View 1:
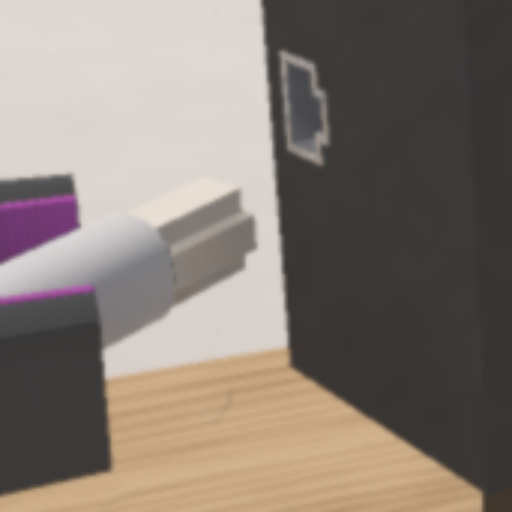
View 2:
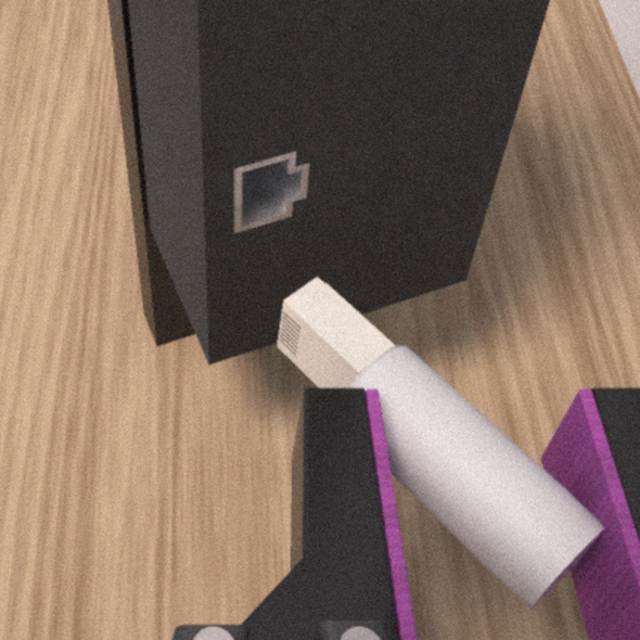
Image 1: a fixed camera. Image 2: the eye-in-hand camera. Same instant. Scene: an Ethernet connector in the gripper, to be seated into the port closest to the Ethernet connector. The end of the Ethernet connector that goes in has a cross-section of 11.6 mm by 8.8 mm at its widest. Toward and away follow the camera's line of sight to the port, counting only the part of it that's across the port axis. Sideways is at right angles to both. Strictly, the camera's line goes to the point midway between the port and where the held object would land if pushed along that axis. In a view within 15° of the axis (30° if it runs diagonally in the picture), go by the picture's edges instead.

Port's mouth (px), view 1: (301, 107)
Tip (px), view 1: (225, 222)
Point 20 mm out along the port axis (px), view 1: (159, 142)
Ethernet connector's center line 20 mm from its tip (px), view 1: (107, 280)
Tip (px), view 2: (295, 311)
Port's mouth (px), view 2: (264, 193)
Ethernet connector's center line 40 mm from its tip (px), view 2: (517, 520)
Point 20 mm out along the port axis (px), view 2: (323, 302)
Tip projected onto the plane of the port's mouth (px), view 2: (263, 248)
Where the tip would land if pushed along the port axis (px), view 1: (308, 199)

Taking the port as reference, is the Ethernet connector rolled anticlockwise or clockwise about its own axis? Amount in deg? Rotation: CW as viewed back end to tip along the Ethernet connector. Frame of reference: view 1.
Clockwise, 2°

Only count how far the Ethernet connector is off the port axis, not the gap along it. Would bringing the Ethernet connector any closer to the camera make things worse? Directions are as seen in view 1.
No

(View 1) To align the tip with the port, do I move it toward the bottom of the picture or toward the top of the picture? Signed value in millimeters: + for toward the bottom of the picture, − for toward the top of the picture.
-12

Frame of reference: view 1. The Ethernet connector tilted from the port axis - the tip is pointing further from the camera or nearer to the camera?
Further

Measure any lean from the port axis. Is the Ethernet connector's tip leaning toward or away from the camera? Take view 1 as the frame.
It's leaning away from the camera.

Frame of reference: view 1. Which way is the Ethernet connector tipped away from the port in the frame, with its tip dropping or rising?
rising

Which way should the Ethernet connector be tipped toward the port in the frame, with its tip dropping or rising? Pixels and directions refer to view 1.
dropping
